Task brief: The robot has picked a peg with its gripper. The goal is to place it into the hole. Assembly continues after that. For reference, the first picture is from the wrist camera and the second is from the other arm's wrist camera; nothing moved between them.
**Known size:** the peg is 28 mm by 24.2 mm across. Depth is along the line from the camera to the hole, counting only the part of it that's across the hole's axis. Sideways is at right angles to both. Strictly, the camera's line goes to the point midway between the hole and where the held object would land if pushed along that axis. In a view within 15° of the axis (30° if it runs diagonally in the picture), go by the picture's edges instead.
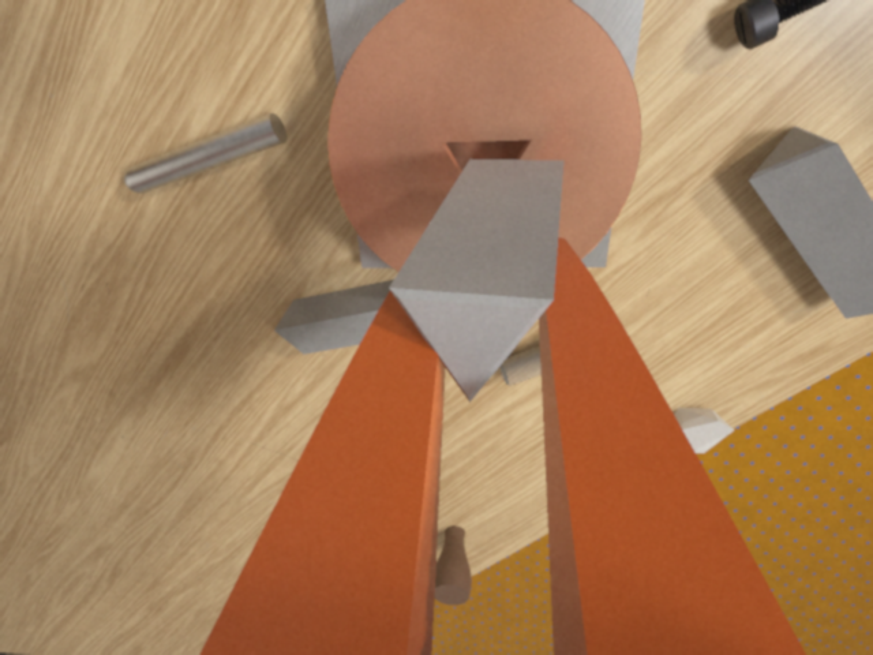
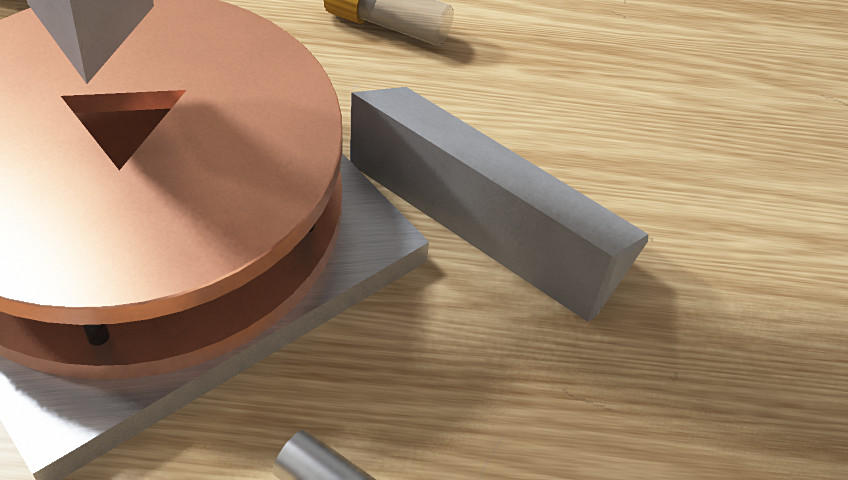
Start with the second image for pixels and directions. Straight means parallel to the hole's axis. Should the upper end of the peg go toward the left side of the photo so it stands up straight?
Yes
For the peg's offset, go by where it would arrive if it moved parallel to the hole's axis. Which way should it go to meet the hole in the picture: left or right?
Right
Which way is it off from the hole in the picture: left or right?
Left
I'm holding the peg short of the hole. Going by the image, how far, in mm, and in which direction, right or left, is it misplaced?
2.4 mm, left
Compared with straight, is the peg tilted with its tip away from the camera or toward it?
It's tilted with its tip away from the camera.
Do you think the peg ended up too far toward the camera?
No
